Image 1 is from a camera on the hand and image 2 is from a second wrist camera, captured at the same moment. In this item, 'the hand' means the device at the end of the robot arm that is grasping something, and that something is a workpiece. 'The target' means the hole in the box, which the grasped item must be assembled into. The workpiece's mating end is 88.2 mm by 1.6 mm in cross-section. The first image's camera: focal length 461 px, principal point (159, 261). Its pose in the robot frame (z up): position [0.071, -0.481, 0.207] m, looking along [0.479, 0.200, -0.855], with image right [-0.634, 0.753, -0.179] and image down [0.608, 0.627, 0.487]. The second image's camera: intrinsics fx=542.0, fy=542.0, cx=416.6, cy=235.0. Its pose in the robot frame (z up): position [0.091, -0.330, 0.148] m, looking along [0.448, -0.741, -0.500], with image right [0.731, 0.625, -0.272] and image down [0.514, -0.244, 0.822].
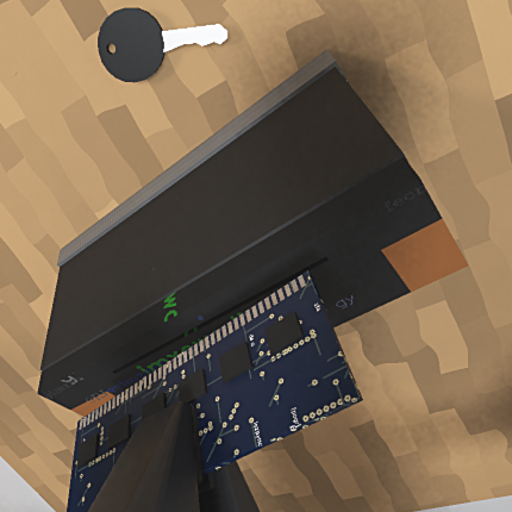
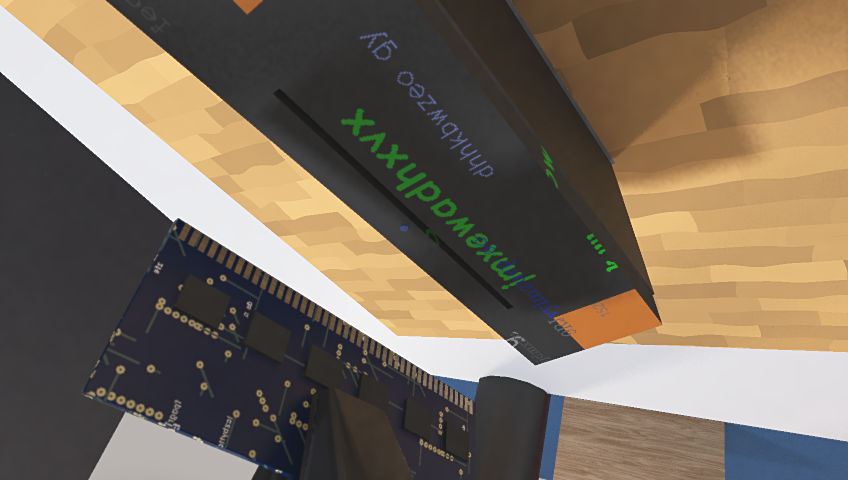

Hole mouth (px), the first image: (207, 322)
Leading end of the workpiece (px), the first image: (176, 358)
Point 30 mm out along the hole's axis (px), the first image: (217, 403)
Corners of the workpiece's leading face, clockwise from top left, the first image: (81, 417), (299, 274), (303, 278), (85, 419)
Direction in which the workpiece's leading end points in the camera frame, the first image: [-0.02, -0.65, 0.76]
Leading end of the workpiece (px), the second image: (351, 327)
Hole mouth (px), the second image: (416, 220)
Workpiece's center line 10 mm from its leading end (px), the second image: (344, 367)
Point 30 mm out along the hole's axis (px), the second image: (412, 327)
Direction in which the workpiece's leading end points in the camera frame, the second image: [0.08, -0.73, 0.68]
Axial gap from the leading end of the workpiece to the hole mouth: 23.2 mm
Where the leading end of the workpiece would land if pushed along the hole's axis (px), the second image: (361, 250)
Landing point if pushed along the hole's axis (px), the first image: (173, 296)

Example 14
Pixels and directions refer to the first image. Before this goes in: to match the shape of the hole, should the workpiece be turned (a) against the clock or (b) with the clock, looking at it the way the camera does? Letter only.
b

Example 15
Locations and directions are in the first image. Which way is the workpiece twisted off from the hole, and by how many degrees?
Counterclockwise, 5°

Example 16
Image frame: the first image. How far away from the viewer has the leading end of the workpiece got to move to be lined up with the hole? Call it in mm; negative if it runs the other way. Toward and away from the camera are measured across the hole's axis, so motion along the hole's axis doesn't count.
+14.5

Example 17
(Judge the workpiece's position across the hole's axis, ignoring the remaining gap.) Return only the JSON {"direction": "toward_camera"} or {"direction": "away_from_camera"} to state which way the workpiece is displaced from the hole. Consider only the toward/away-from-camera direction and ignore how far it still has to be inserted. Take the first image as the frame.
{"direction": "toward_camera"}

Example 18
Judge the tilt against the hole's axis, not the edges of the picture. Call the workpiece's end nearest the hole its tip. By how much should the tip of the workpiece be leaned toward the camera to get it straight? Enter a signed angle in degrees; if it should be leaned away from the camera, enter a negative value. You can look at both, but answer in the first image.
3°

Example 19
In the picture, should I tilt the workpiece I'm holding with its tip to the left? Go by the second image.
Yes
